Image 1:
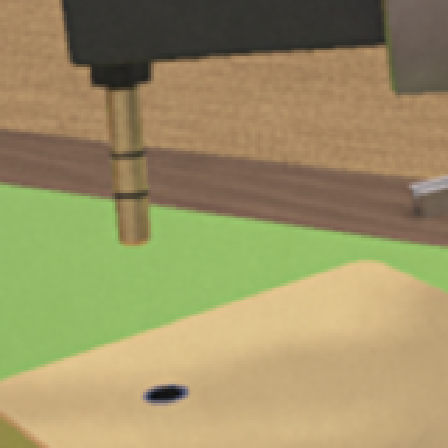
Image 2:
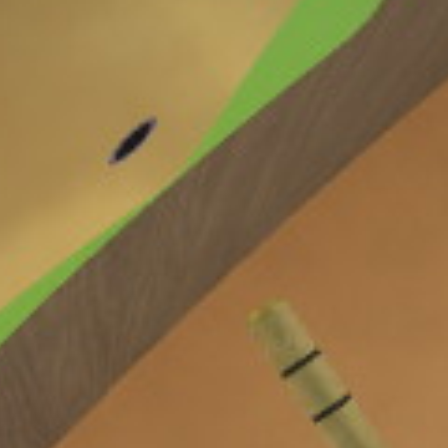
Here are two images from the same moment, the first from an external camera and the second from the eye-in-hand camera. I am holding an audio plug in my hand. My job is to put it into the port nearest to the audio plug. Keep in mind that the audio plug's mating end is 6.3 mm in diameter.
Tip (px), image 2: [262, 306]
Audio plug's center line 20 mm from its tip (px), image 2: [343, 425]
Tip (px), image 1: [135, 244]
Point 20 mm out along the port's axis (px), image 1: [152, 295]
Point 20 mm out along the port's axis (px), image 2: [232, 242]
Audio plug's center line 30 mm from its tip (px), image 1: [122, 83]
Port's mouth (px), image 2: [132, 141]
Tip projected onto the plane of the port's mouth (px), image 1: [155, 386]
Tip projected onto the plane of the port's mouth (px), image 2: [119, 163]
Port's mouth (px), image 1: [165, 394]
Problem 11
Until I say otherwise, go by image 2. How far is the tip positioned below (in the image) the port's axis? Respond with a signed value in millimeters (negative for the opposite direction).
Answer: 3
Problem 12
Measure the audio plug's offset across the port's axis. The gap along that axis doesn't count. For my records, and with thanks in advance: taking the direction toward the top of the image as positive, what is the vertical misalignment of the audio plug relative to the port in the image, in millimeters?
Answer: -3 mm
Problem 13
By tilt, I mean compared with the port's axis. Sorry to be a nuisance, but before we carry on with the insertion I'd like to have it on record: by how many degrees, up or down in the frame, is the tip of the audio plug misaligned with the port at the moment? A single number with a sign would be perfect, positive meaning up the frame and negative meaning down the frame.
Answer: +11°
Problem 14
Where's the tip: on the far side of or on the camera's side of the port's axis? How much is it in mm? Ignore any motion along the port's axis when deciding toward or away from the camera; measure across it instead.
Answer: Far side, 3 mm
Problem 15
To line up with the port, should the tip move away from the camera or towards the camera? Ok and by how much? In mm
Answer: Towards, 3 mm
